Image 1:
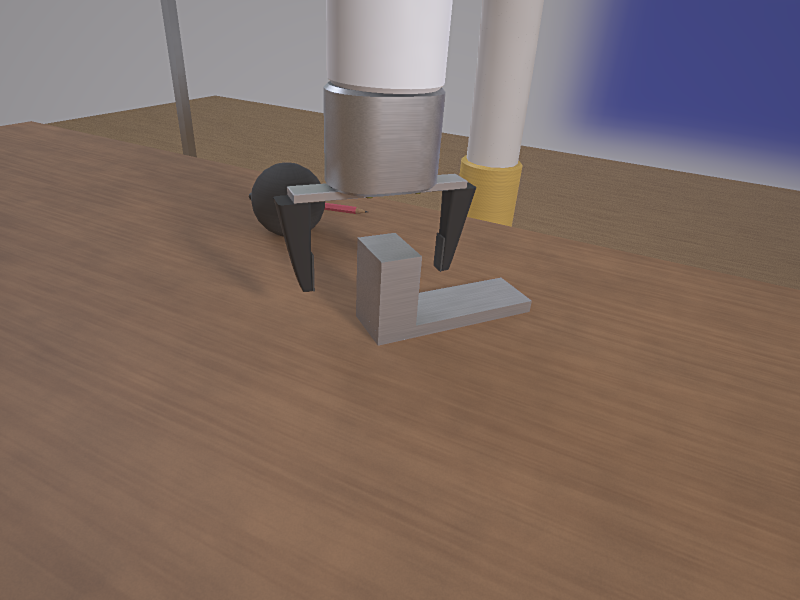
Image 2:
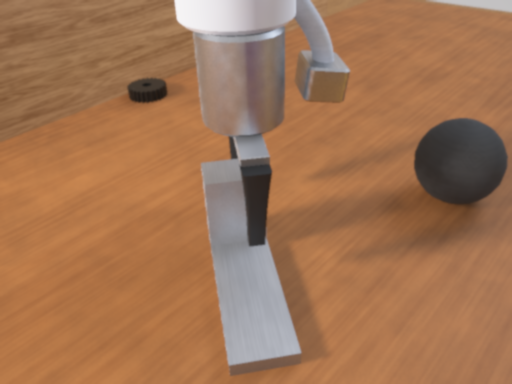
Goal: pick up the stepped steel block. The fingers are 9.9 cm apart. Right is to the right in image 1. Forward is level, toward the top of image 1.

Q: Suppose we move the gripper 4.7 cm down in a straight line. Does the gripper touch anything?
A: Yes
